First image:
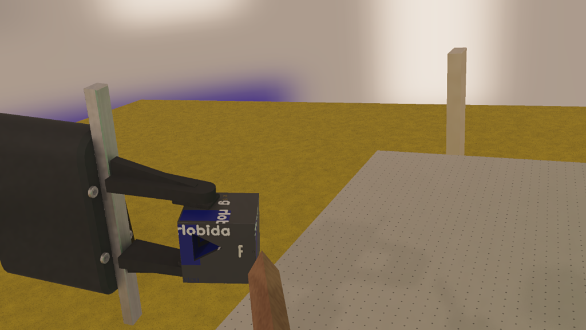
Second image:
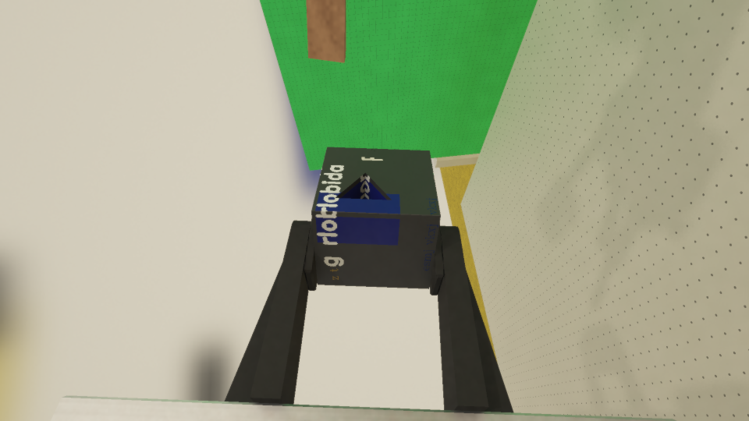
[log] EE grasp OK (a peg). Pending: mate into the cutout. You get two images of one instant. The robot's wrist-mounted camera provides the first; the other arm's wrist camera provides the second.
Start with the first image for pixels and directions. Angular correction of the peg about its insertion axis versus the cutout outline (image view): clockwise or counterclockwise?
counterclockwise
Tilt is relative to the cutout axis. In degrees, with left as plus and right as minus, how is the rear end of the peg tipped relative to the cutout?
-8°
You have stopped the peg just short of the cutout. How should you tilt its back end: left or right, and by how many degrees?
Left, 8°
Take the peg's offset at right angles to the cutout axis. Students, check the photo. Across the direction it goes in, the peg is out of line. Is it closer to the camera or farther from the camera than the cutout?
Closer
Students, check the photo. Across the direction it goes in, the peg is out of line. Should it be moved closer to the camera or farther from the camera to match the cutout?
Farther
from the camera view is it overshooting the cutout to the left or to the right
to the right
